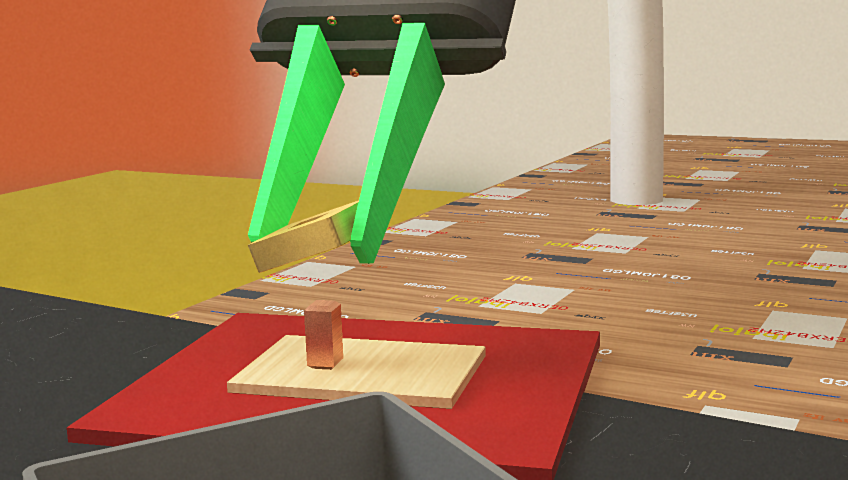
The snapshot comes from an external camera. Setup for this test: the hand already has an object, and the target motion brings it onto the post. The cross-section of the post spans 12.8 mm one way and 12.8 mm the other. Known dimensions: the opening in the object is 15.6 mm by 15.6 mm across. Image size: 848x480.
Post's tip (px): (322, 302)
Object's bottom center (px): (318, 248)
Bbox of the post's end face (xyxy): [309, 299, 334, 306]
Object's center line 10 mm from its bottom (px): (310, 227)
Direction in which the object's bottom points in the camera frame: [0.35, 0.93, 0.11]
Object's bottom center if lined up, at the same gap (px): (319, 248)
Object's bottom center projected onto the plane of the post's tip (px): (321, 303)
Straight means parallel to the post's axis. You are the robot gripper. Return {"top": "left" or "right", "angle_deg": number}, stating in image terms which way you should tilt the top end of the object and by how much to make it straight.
{"top": "right", "angle_deg": 18}
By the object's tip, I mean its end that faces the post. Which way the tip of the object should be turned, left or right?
It should be turned to the left.
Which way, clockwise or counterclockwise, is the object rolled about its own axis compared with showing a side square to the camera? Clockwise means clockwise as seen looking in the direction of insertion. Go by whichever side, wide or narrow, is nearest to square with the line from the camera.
Clockwise
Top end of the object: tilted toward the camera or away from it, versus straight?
Away
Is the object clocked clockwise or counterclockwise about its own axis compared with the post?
Clockwise
